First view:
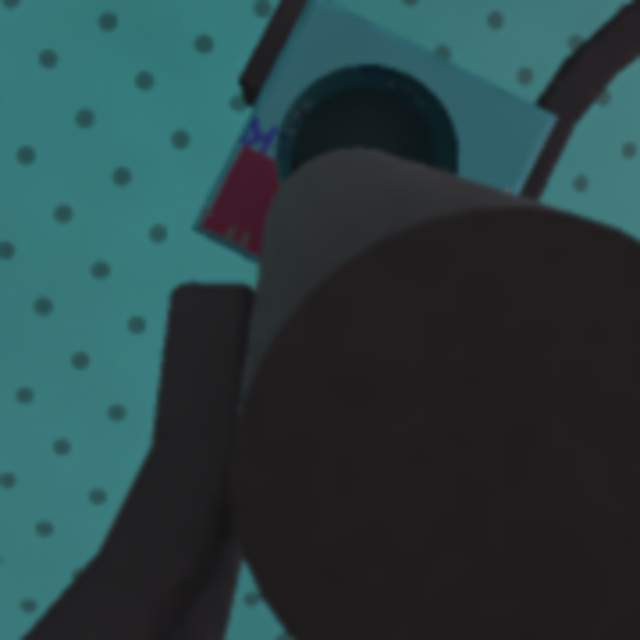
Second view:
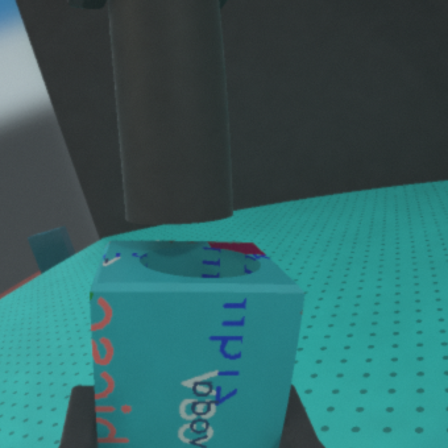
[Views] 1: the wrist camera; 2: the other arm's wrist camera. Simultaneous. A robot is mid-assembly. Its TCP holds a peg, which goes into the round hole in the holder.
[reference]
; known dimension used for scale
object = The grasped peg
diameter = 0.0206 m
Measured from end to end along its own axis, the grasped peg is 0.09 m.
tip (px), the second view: (179, 215)
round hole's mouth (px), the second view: (200, 260)
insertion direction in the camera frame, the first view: [0.07, 0.02, 1.00]
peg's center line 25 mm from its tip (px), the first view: (372, 268)
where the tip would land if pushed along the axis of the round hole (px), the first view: (355, 237)
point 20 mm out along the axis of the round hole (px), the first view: (369, 153)
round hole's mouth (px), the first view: (367, 156)
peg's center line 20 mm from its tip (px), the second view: (172, 112)
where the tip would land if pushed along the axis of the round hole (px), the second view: (178, 248)
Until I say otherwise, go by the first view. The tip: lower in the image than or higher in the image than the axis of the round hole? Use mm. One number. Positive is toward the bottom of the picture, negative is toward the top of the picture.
9
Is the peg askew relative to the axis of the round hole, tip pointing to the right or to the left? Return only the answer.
left
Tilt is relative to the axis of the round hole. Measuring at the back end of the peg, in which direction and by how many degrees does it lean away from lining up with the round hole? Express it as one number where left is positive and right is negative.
-4°
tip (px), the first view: (355, 240)
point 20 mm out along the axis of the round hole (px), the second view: (203, 146)
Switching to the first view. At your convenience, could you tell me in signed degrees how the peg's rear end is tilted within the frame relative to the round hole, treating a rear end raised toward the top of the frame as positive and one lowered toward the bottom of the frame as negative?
-3°
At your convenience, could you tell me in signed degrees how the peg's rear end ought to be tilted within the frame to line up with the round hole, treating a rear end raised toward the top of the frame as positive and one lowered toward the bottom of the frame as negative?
+3°
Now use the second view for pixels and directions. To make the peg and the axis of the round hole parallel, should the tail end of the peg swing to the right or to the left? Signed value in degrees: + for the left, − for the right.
-4
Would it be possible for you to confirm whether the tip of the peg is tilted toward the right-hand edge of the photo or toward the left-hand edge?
It is tilted toward the right-hand edge.
